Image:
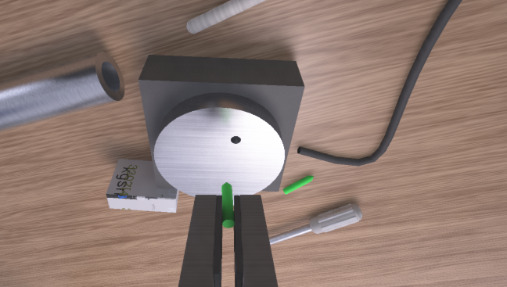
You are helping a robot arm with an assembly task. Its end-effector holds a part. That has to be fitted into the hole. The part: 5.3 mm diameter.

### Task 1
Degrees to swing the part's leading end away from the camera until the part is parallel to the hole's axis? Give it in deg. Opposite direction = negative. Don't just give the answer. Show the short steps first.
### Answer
If it were straight, the part would be seen about 49° from end-on
It's seen about 39° from end-on
Its rear end leans 49 - 39 = 10° toward the camera, so its leading end points away from the camera
Answer: -10
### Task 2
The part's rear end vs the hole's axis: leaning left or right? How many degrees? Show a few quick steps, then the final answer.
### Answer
Leading end at (226, 183)
20 mm back along its center line: (227, 211)
If it were straight, that would be at (226, 216)
The difference has a component of 1.7 px right
At about 2.17 px/mm, that's 1.7 / 2.17 = 0.8 mm
Its rear end leans asin(0.8 / 20) = 2° that way, so its leading end points left
Answer: right, 2 degrees
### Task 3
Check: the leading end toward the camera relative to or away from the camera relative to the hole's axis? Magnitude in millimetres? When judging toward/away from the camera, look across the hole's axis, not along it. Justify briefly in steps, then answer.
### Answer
Leading end at (226, 183), hole at (235, 139)
Gap along the axis ≈ 23.8 mm
Pushed straight in, it lands at (226, 151)
Its miss has a component of 11.3 px away from the camera
Scale that way ≈ 1.32 px/mm
Offset = 11.3 / 1.32 = 8.6 mm
Answer: away, 8.6 mm
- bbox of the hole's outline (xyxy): [230, 136, 241, 143]
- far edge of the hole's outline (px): (235, 143)
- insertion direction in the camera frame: [0.00, -0.68, 0.73]
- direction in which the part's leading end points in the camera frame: [-0.04, -0.54, 0.84]
